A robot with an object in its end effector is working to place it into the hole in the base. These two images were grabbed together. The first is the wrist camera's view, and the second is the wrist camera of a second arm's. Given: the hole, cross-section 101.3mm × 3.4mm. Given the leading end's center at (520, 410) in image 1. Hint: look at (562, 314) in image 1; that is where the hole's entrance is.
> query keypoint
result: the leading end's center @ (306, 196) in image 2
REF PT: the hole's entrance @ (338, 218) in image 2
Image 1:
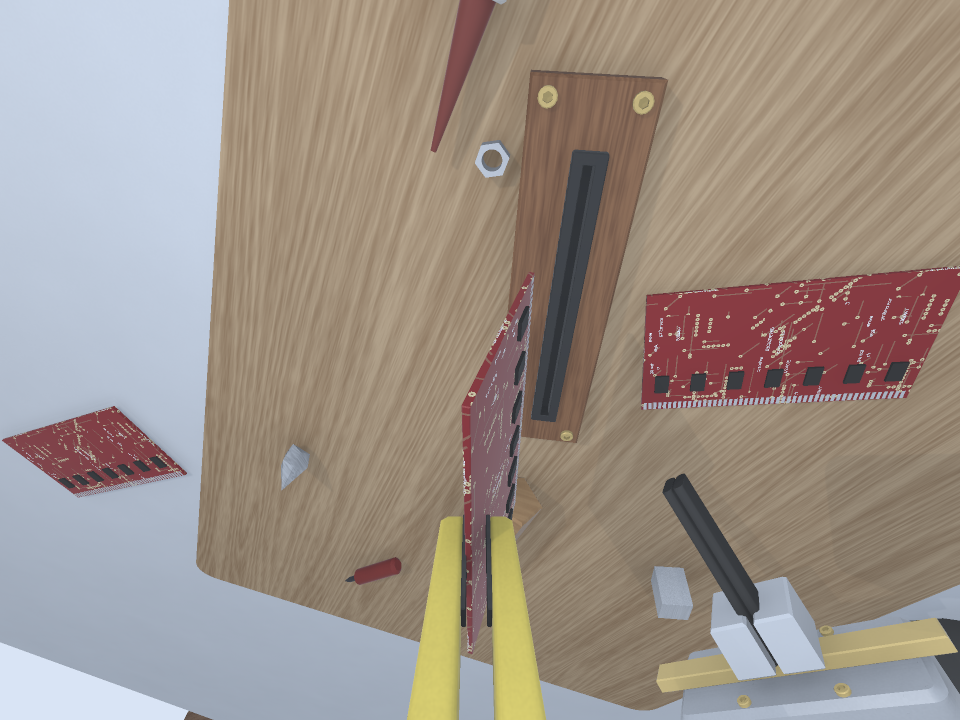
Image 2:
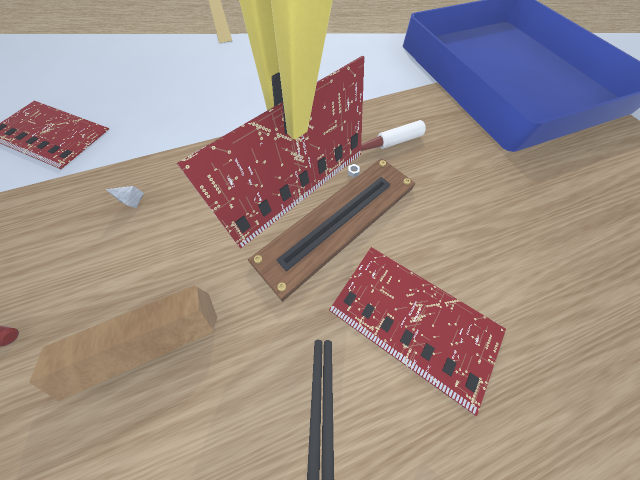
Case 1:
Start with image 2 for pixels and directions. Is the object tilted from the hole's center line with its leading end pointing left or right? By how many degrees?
right, 7.3°

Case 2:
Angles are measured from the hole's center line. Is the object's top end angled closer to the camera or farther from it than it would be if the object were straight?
It's angled farther from the camera.

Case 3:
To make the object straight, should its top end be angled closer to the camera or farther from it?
It should be angled closer to the camera.

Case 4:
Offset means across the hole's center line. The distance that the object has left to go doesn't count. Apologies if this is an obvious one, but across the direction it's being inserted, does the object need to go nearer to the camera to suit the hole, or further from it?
further

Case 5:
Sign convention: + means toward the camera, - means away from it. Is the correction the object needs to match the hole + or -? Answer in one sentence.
The correction is -.

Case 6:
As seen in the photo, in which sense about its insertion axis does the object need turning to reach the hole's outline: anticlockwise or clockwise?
clockwise
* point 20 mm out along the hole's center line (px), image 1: (564, 344)
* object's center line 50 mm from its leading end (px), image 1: (476, 541)
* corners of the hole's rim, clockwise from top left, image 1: (582, 169), (594, 169), (548, 414), (540, 413)
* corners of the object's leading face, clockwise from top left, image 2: (242, 244), (356, 155), (358, 156), (244, 245)
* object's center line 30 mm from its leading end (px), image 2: (297, 154)
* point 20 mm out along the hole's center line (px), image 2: (340, 202)
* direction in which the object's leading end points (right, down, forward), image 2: [0.11, 0.55, 0.83]
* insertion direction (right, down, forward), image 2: [-0.01, 0.44, 0.90]
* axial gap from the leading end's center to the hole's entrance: 33 mm
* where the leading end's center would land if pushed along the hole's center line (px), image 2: (308, 223)
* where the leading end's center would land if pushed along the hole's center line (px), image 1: (524, 353)

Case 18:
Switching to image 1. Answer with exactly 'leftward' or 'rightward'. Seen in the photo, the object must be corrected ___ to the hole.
rightward

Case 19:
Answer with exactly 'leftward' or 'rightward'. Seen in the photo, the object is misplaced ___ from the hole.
leftward
